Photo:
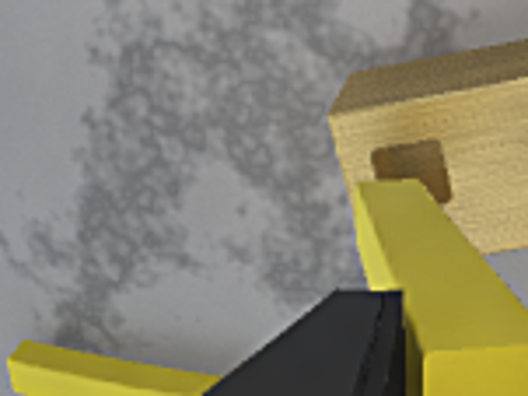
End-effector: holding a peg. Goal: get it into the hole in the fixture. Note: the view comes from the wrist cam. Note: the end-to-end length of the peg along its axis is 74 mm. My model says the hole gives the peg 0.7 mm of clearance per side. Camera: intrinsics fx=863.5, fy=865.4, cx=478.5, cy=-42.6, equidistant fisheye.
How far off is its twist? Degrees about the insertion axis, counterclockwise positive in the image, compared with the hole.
-13
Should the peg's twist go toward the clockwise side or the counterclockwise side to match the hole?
counterclockwise
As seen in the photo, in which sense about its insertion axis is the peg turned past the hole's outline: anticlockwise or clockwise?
clockwise
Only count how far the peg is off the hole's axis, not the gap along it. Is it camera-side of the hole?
No.
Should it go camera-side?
Yes.
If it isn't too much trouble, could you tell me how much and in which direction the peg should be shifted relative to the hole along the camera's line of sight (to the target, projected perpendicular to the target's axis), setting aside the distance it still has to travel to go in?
1.6 mm toward the camera
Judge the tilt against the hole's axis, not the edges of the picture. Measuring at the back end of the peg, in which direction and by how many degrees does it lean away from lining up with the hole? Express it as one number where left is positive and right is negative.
-9°
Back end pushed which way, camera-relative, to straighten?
Away from the camera.
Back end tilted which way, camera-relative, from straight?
Toward the camera.
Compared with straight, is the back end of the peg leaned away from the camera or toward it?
Toward the camera
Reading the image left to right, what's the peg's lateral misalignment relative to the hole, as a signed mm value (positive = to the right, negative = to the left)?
-2.6 mm
